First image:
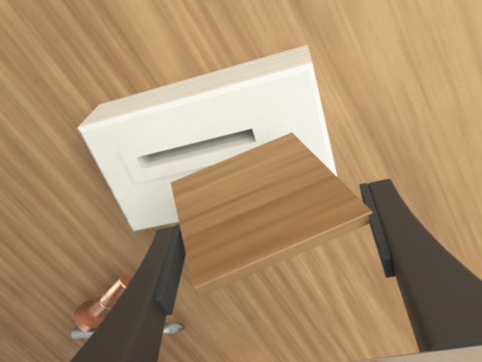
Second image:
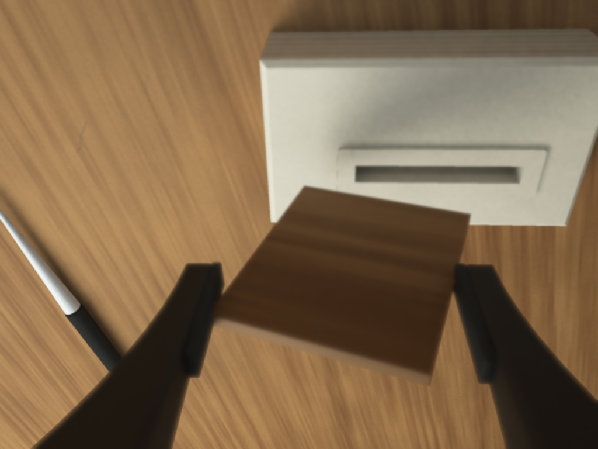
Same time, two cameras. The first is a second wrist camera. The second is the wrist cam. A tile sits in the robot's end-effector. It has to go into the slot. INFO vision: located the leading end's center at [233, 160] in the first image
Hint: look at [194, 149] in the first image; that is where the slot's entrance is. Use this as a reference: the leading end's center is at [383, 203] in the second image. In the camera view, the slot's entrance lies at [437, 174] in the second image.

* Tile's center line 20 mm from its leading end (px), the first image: [250, 191]
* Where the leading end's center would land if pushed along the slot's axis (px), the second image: [379, 173]
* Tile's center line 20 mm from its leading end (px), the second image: [359, 252]
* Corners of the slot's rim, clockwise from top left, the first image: [136, 157], [252, 128], [256, 141], [141, 169]

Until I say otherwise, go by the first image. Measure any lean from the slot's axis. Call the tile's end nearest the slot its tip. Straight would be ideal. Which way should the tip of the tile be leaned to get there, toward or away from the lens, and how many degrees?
Toward the lens, 9°

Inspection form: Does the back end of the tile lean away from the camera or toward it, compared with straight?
The back end leans 9° toward the camera.

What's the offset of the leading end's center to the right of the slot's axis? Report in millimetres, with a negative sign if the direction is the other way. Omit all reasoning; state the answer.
12.8

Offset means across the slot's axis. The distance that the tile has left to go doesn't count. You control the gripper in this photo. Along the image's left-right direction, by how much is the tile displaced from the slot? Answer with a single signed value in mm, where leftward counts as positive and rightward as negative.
-12.8 mm
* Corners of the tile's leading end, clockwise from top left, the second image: [304, 185], [471, 213], [469, 223], [304, 194]
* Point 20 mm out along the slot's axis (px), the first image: [184, 180]
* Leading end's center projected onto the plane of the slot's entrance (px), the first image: [236, 140]
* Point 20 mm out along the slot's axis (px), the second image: [451, 219]

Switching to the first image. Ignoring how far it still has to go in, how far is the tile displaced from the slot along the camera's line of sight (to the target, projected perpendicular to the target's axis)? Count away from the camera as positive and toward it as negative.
-7.6 mm
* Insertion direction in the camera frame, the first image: [0.08, -0.52, 0.85]

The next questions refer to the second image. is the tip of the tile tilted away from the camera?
yes

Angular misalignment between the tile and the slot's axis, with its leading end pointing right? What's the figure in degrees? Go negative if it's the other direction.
18

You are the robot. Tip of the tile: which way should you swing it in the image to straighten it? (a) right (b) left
b
